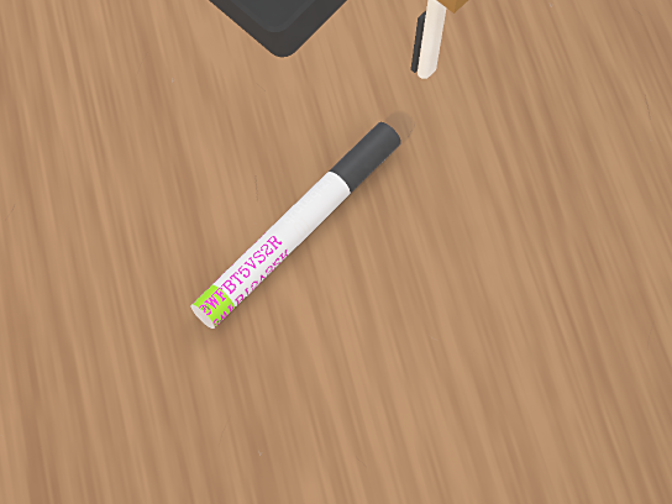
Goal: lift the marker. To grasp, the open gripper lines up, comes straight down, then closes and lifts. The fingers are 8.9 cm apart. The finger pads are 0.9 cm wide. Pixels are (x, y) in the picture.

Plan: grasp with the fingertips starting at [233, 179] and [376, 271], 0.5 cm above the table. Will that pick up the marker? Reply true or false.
true
